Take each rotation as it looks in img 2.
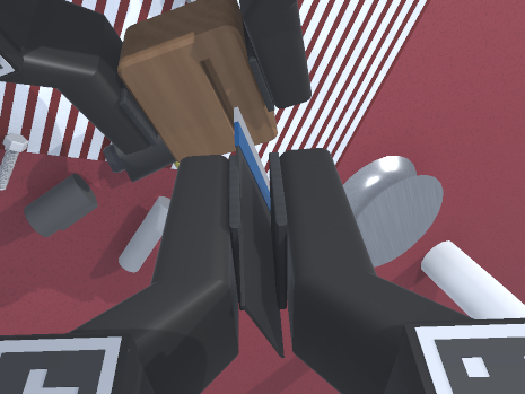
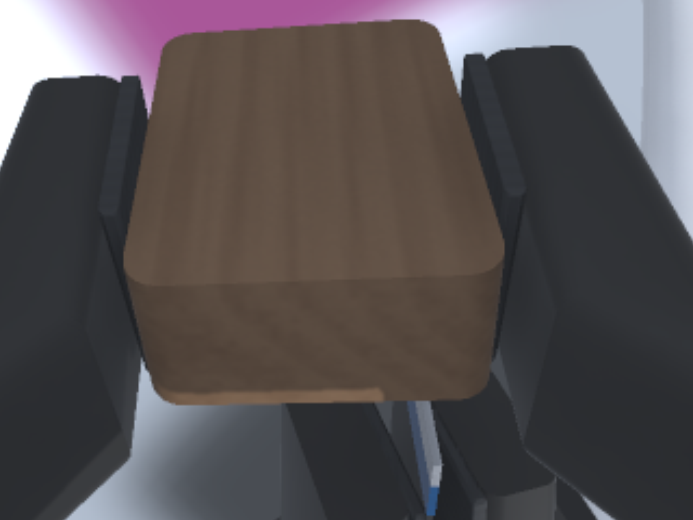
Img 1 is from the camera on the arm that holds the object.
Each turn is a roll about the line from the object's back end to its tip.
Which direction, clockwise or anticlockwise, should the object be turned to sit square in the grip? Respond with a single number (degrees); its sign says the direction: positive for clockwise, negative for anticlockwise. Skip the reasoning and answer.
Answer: -14
